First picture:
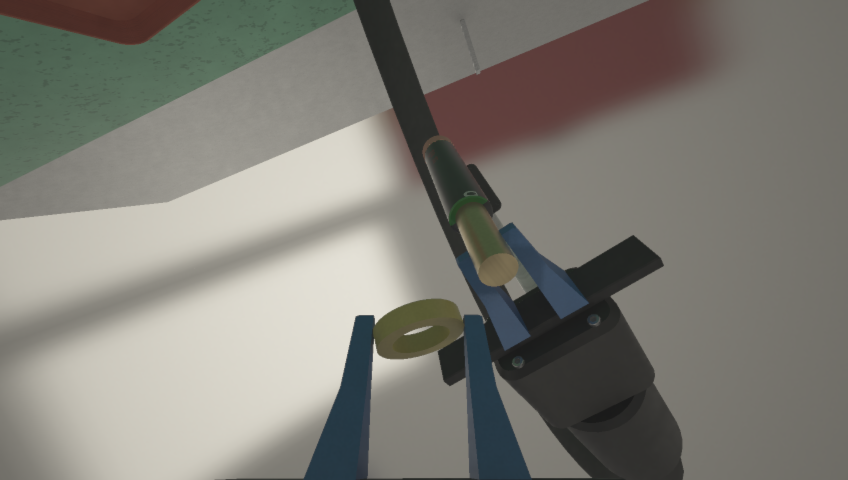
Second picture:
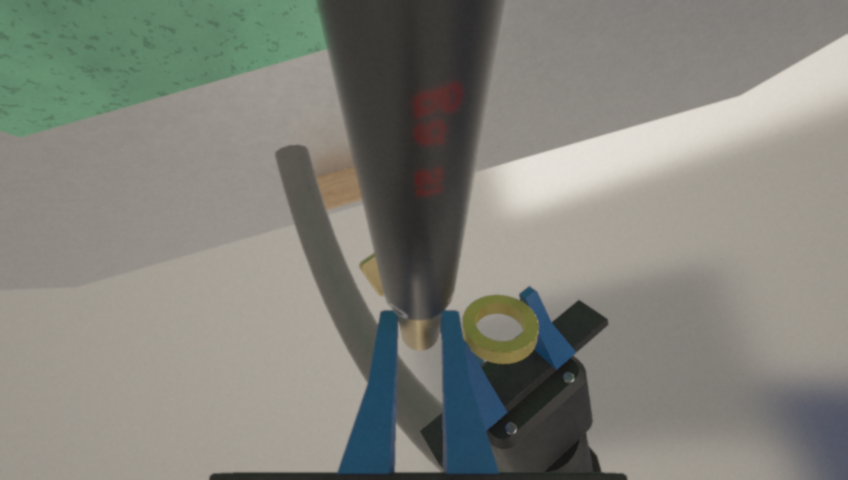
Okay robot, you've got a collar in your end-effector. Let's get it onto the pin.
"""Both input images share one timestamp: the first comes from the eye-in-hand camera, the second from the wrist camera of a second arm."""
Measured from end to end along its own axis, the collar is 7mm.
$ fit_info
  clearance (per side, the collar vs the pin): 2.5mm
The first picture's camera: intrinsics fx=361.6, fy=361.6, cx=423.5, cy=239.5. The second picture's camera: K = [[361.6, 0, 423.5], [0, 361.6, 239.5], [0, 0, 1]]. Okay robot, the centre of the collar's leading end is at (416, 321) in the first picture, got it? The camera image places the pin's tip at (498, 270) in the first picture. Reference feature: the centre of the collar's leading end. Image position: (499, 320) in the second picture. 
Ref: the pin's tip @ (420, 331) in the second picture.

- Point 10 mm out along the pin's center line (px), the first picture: (508, 289)
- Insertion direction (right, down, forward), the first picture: [-0.13, -0.53, 0.84]
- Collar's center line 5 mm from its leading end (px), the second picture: (499, 329)
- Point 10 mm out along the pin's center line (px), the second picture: (420, 339)
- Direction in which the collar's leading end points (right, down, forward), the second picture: [-0.08, -0.80, -0.59]
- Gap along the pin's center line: 7.2 mm
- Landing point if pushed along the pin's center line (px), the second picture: (503, 314)
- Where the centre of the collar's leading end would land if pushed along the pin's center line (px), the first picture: (413, 306)
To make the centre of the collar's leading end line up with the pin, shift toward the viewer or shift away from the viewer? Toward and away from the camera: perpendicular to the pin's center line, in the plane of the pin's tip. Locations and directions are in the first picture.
Toward
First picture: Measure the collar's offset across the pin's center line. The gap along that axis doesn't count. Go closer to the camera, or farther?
Closer.
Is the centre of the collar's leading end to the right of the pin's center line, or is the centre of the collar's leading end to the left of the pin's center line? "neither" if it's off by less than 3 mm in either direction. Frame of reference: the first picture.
Left
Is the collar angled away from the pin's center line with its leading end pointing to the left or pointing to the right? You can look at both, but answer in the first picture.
Left
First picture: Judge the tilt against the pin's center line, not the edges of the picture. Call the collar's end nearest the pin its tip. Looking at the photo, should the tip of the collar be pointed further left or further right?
It should be pointed further right.
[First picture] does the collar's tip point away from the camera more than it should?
no
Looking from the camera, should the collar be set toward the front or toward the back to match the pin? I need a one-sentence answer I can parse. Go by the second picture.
It should be set toward the front.
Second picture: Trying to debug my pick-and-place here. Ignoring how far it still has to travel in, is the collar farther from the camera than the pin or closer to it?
Farther
